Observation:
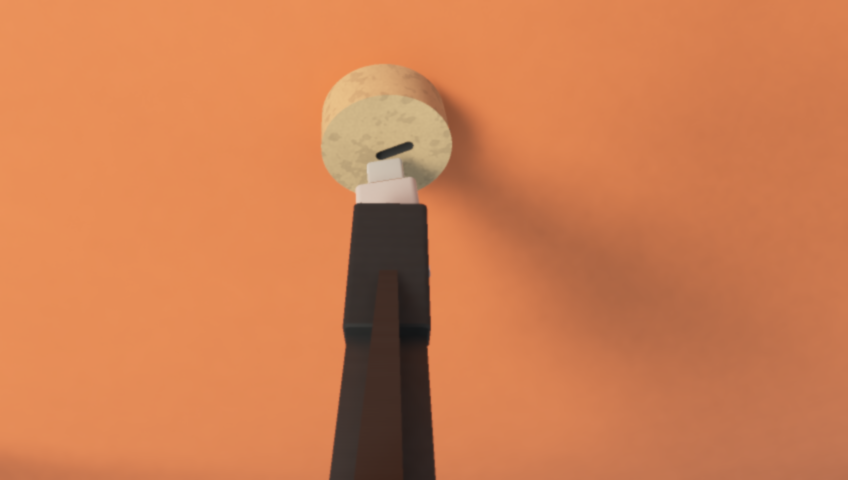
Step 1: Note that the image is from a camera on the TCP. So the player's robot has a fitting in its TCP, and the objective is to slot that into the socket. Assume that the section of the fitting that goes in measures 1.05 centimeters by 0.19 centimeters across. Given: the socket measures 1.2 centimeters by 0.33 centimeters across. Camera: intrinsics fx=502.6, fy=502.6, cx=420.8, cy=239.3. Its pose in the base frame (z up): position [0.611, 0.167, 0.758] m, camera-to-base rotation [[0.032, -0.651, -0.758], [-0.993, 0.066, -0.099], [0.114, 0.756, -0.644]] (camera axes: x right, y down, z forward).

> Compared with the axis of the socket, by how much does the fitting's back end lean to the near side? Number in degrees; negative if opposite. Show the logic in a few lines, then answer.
If it were straight, the fitting would be seen about 41° from end-on
It's seen about 41° from end-on
Its back end leans 41 - 41 = 0°
Answer: 0
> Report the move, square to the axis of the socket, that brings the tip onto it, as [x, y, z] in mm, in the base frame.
[1.3, -3.2, 0.0]
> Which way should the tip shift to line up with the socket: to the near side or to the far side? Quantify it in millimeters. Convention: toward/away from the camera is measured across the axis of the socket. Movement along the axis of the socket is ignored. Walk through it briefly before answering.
Tip at (384, 162), socket at (394, 150)
Gap along the axis ≈ 3.4 mm
Pushed straight in, it lands at (383, 154)
Its miss has a component of 2.9 px to the far side
Scale that way ≈ 2.64 px/mm
Offset = 2.9 / 2.64 = 1.1 mm
Answer: Near side, 1.1 mm
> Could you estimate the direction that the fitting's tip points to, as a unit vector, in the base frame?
[0.00, 0.00, -1.00]
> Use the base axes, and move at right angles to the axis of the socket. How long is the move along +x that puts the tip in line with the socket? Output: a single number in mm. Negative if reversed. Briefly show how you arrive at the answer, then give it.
Move right ≈ 3.3 mm, along [0.07, -1.00, 0.00]
Move to the far side ≈ -1.1 mm, along [-1.00, -0.07, 0.00]
x: 3.3 × 0.07 + -1.1 × -1.0 = 1.3 mm
Answer: 1.3
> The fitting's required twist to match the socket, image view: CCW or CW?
CCW
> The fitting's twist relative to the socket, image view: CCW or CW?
CW
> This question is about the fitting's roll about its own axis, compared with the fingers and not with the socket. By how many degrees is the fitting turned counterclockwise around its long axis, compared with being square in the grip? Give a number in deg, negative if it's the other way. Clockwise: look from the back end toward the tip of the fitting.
8
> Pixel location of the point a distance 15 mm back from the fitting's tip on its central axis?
(388, 198)
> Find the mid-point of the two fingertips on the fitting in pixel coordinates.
(391, 244)
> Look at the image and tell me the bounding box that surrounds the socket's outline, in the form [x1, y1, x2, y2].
[375, 141, 413, 160]
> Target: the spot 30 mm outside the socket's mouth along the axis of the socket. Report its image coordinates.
(403, 225)
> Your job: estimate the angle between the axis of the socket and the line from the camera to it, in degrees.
40°
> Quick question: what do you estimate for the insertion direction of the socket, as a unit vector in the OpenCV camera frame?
[-0.11, -0.76, 0.64]
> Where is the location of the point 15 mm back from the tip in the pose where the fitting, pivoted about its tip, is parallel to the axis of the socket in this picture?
(388, 198)
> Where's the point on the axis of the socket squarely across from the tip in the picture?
(395, 158)
